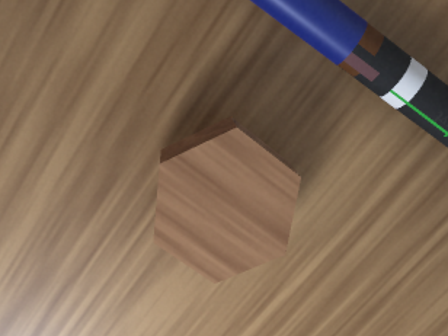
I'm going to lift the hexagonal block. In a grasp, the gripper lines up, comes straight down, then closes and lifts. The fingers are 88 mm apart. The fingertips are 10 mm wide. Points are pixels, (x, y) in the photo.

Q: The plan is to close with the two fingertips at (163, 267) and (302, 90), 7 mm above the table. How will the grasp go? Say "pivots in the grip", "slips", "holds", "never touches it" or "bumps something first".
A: holds
